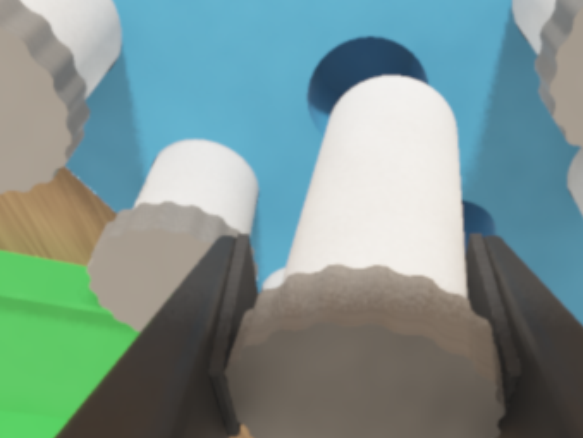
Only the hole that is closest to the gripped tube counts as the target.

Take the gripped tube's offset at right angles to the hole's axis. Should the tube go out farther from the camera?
No

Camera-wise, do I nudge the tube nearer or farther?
nearer

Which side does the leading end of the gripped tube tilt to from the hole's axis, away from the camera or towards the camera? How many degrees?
away, 1°

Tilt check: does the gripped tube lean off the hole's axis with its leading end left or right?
right

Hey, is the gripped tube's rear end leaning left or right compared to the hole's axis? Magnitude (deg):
left, 7°

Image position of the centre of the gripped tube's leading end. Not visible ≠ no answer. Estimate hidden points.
[391, 137]

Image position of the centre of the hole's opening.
[368, 100]

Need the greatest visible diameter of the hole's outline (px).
123 px

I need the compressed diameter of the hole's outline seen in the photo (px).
116 px

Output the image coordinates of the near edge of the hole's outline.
[360, 37]

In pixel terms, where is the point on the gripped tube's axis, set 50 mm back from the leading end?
[364, 368]

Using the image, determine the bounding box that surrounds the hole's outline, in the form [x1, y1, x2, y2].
[307, 36, 429, 153]

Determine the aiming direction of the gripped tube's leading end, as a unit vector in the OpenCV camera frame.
[0.13, -0.70, 0.70]

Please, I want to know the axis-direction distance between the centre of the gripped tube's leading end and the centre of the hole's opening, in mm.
10.9 mm

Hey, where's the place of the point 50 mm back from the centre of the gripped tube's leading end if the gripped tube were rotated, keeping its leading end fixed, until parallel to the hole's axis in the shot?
[423, 372]
